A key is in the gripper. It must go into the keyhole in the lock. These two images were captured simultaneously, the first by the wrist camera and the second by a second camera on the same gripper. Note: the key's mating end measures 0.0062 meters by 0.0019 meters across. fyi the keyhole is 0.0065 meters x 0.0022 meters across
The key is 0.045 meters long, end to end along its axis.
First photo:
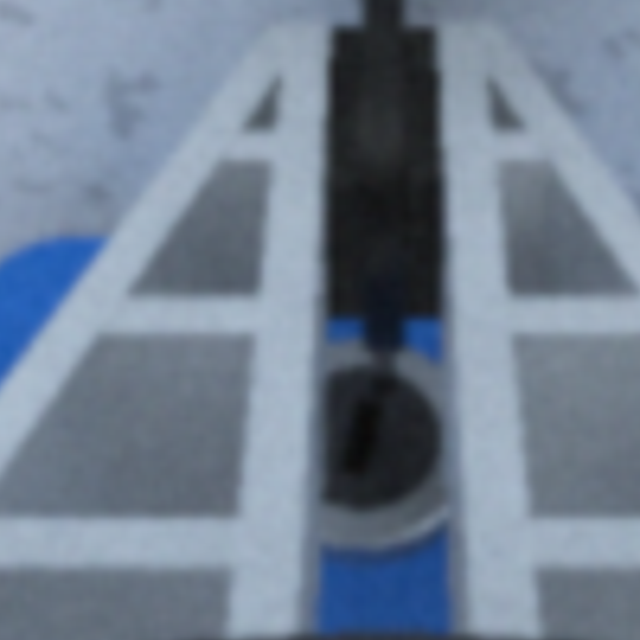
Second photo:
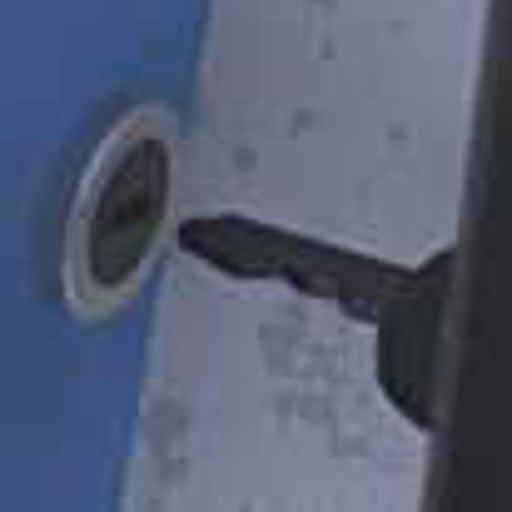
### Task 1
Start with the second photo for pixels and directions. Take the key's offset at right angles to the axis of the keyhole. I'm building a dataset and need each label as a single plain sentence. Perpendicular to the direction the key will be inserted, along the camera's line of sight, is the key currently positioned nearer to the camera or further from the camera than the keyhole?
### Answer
It is positioned further from the camera.
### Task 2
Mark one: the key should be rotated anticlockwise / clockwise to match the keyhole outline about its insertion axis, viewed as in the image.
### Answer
clockwise
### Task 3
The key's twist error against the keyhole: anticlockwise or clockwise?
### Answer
The twist error is anticlockwise.
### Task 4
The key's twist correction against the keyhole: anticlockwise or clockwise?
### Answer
The twist correction is clockwise.
